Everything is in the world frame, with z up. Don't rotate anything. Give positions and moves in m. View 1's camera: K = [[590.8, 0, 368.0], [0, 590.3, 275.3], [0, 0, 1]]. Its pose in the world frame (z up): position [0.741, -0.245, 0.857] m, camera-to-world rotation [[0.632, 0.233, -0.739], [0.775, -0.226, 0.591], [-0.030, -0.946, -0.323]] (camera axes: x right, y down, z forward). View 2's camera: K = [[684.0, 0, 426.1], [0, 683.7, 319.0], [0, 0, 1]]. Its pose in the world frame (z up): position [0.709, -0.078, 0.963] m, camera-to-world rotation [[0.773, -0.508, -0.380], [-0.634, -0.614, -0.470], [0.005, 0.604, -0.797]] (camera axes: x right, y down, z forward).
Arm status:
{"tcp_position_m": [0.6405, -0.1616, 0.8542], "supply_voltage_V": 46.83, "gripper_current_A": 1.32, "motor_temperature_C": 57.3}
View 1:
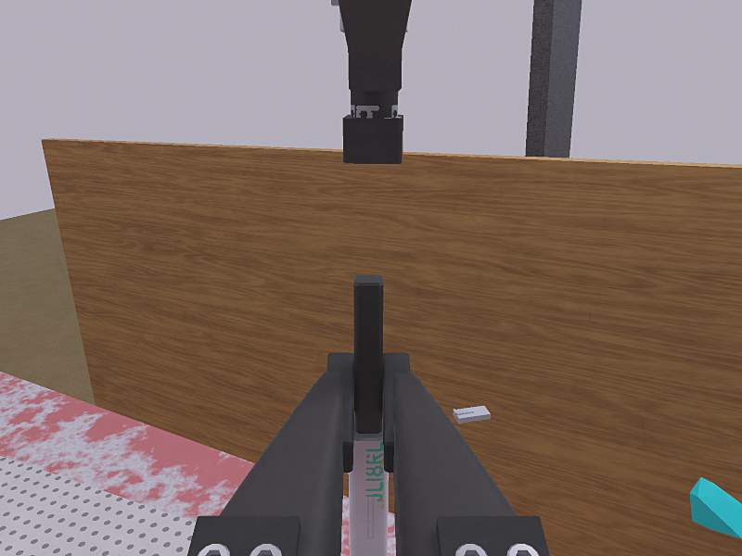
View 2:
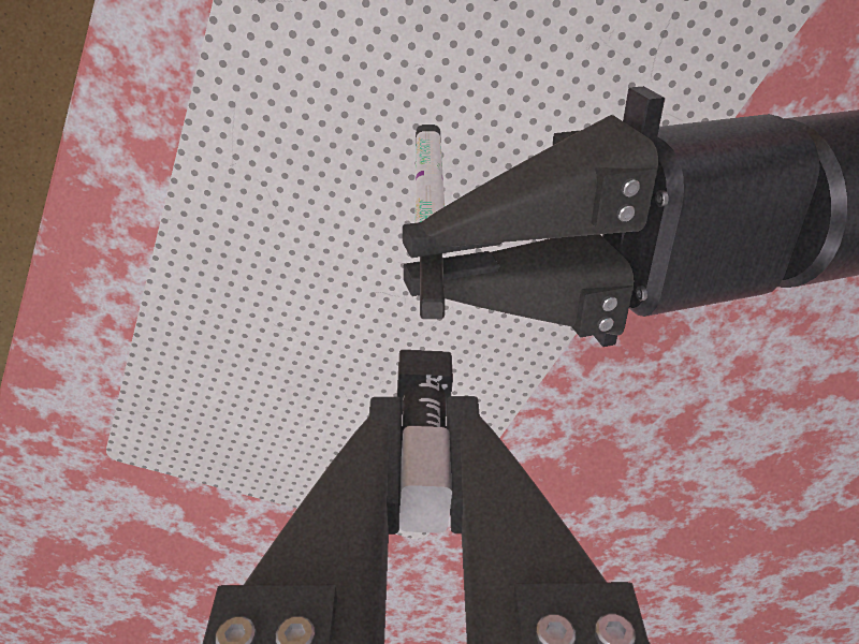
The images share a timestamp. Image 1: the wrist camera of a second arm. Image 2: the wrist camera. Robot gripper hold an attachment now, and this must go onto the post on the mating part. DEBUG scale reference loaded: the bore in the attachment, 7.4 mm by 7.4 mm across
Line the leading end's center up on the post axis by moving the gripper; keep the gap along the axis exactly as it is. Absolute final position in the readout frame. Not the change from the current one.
[0.6416, -0.1641, 0.8542]
